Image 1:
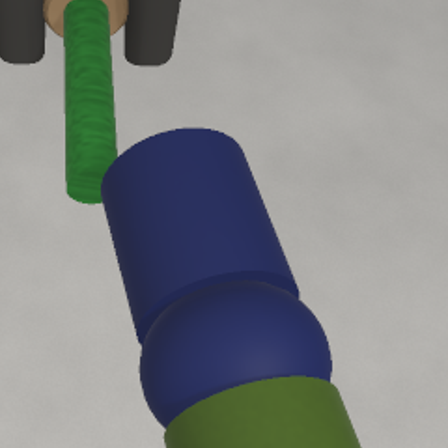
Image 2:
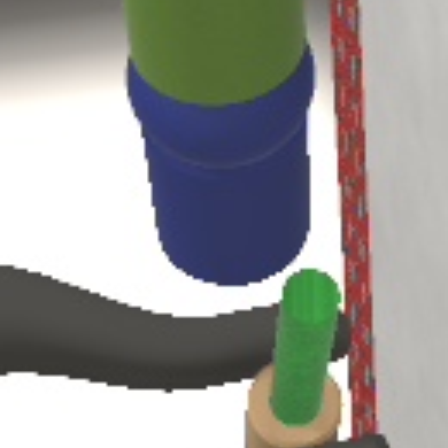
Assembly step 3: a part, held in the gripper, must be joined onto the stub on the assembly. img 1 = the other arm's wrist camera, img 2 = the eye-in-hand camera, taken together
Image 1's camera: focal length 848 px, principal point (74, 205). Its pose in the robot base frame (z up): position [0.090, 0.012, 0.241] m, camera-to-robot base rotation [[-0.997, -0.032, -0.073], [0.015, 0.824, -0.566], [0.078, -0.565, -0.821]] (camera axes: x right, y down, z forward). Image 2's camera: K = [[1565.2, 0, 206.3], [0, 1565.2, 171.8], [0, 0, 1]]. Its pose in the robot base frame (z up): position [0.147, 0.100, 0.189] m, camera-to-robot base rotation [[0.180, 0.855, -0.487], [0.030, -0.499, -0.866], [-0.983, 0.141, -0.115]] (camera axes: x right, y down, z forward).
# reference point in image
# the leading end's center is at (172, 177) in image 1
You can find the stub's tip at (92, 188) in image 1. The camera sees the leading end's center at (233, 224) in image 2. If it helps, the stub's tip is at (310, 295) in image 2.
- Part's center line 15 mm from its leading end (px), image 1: (210, 295)
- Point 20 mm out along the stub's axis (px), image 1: (98, 346)
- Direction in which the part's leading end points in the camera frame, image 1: [-0.18, -0.78, 0.60]
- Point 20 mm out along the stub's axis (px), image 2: (324, 201)
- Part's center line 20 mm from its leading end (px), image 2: (222, 96)
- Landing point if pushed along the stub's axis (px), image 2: (232, 238)
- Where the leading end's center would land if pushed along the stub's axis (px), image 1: (169, 154)
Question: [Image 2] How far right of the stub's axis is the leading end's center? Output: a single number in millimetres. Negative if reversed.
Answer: -8.6
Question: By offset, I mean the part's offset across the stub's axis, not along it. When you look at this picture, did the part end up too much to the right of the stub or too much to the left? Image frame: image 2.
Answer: left
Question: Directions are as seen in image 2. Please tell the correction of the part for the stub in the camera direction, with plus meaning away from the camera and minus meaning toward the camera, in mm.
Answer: -5.7 mm
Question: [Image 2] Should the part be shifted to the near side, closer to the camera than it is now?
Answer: Yes
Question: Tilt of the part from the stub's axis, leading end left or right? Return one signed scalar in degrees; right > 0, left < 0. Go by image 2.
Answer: 5
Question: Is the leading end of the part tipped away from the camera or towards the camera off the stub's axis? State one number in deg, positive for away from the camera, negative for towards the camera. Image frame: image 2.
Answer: -8
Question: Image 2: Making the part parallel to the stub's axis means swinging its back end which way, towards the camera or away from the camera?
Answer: Towards
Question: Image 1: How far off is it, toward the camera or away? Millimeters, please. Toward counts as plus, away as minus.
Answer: +5.2 mm
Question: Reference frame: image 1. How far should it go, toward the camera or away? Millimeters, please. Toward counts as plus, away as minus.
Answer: -5.2 mm
